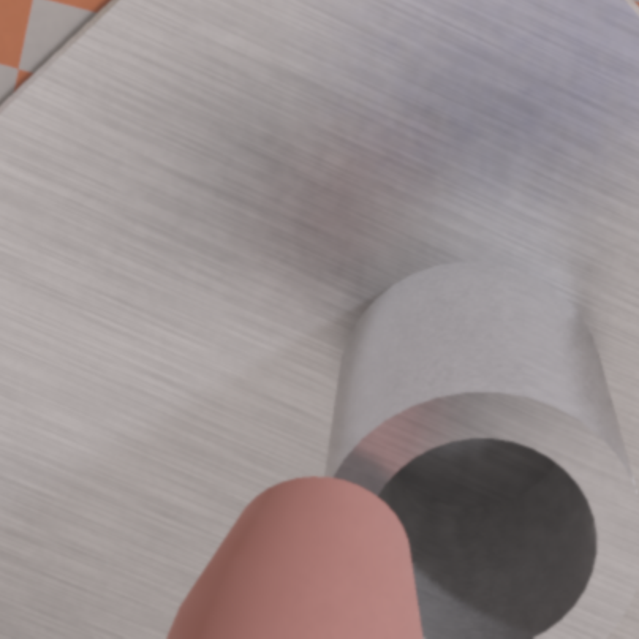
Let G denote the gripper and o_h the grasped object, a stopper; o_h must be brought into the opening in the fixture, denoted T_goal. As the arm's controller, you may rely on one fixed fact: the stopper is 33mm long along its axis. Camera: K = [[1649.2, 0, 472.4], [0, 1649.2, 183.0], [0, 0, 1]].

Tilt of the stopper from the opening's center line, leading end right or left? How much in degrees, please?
right, 3°
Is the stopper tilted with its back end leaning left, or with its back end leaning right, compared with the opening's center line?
left
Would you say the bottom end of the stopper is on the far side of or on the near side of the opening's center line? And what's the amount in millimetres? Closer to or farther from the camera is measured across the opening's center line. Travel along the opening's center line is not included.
0.0 mm
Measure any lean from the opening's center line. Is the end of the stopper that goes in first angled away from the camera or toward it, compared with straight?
toward
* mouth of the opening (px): (481, 546)
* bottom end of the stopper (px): (320, 555)
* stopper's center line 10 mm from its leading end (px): (306, 614)
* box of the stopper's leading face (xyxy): [230, 476, 409, 630]
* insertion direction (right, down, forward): [-0.03, -0.25, 0.97]
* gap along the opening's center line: 2.9 mm
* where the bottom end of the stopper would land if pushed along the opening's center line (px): (321, 541)
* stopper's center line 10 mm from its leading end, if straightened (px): (313, 605)
